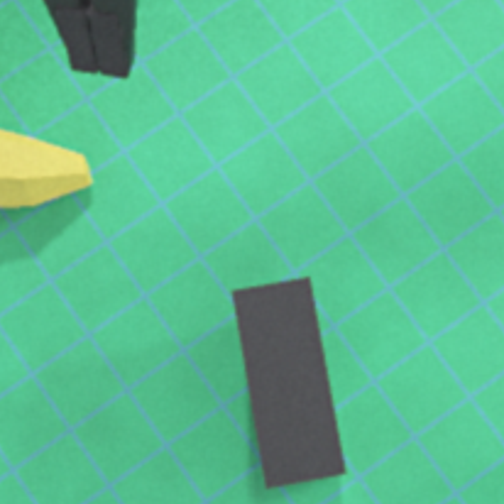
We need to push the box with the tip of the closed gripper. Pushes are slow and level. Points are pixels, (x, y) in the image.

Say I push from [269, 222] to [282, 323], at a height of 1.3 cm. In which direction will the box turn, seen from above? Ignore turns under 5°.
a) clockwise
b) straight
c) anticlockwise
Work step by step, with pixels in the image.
In the image, it goes mostly down.
The center of mass is at [290, 390].
The push's line passes through the center of mass.
Pushing down, through the center of mass, slides it with almost no turn.
Answer: b
